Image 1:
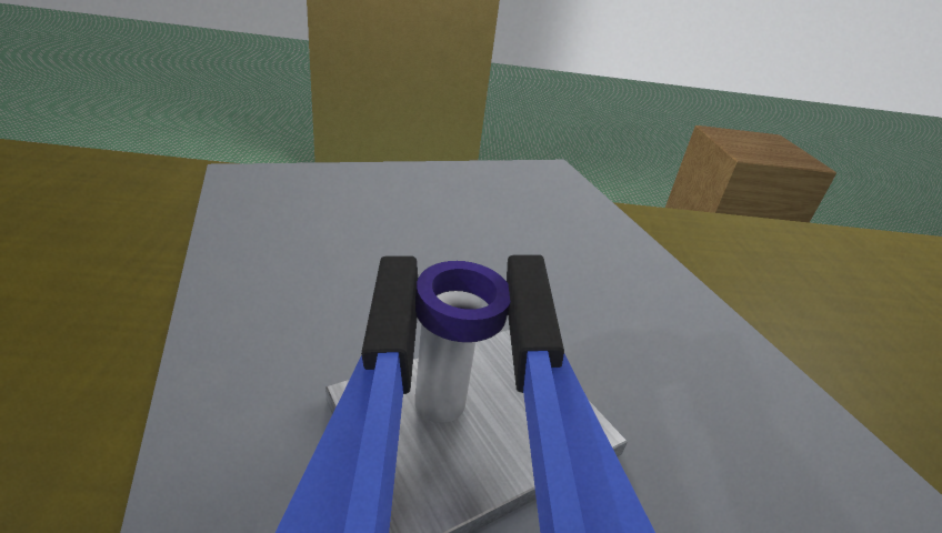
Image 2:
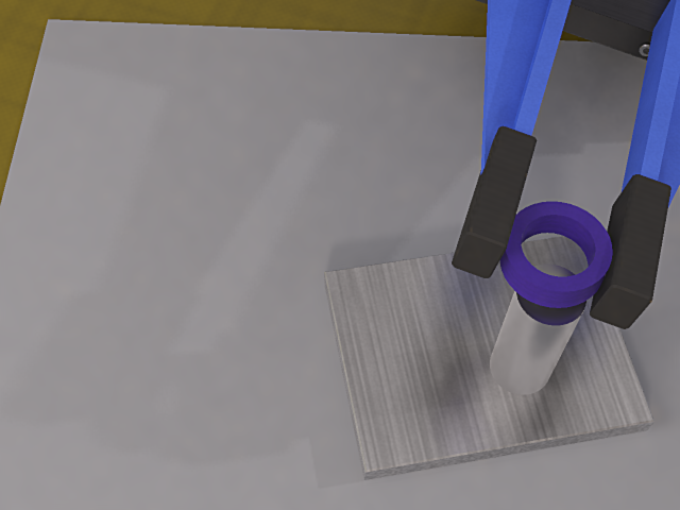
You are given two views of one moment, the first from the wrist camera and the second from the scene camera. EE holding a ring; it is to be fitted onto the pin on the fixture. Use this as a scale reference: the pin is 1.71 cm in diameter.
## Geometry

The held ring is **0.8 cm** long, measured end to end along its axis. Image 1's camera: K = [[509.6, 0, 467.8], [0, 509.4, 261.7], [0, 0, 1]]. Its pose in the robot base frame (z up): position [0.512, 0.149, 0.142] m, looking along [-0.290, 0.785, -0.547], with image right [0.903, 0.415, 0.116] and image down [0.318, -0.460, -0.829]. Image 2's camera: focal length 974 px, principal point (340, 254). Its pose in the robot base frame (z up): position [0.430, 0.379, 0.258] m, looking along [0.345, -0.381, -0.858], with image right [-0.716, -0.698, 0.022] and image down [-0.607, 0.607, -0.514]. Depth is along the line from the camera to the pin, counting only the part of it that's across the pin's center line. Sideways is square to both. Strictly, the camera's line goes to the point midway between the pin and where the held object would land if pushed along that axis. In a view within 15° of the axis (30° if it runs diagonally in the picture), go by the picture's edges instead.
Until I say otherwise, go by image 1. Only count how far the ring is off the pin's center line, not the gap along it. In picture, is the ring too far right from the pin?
Yes
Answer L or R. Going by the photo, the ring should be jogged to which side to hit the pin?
L
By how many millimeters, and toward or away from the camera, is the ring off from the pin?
6.7 mm toward the camera.
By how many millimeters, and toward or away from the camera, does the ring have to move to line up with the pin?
6.7 mm away from the camera.
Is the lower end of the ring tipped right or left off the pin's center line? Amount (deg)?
1 degree left
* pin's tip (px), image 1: (452, 303)
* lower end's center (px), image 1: (460, 310)
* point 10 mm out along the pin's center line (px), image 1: (456, 275)
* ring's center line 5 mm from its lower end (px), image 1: (463, 296)
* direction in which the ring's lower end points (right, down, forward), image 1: [-0.14, 0.82, 0.56]
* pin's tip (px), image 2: (551, 294)
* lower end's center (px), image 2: (551, 262)
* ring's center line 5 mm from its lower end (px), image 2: (555, 251)
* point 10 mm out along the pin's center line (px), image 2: (560, 273)
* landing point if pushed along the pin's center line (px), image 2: (549, 268)
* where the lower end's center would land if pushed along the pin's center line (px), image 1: (459, 318)
